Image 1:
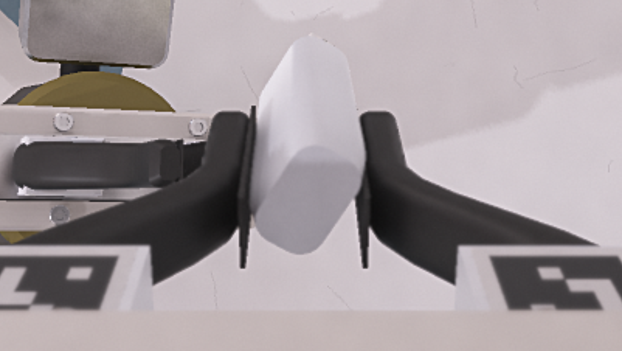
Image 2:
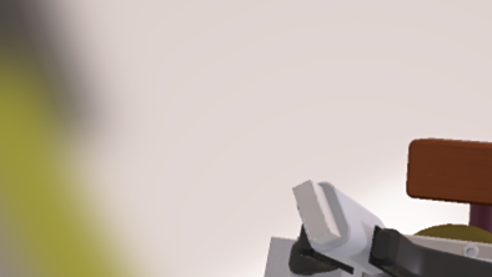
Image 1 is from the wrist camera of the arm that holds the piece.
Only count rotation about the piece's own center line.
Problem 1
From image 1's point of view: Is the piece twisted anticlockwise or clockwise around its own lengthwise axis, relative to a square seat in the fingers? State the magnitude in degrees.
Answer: Clockwise, 32°
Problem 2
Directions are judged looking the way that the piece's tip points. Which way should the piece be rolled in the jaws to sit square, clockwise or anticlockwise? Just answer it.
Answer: Anticlockwise
